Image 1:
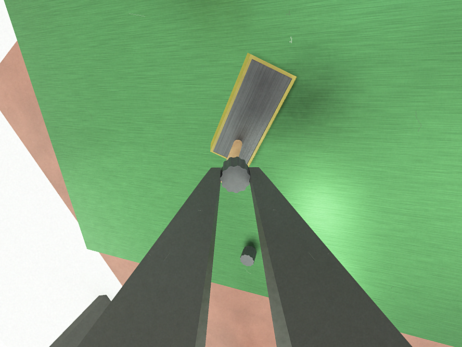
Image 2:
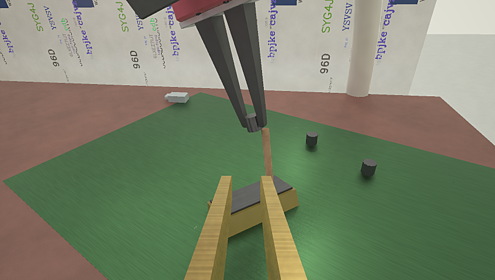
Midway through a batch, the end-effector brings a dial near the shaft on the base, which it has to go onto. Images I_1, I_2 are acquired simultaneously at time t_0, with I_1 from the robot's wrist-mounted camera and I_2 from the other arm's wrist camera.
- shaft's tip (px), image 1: (225,178)
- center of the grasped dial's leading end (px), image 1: (234,169)
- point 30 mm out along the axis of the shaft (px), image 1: (215,206)
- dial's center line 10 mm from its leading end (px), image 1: (235,175)
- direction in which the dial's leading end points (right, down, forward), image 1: [0.00, -0.38, 0.93]
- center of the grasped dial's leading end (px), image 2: (255,129)
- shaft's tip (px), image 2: (265,128)
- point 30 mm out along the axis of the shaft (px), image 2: (262,100)
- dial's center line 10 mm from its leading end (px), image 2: (253,120)
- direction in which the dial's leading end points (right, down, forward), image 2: [0.27, 0.90, 0.34]
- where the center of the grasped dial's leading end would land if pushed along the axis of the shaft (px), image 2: (255,130)
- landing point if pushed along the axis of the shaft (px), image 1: (235,168)
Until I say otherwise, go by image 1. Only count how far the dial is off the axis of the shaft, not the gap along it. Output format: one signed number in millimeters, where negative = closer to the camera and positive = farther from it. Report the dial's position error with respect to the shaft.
-9.3
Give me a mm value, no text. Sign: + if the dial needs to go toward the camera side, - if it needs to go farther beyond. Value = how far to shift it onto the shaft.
-9.3
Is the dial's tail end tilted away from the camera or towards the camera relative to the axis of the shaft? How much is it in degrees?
6 deg towards
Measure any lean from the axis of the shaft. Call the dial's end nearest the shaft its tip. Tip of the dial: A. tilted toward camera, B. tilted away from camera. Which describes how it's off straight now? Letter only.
B
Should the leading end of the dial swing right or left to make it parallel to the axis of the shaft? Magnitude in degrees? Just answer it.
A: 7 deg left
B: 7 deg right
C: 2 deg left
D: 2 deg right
B
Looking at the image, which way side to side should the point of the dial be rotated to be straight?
Right
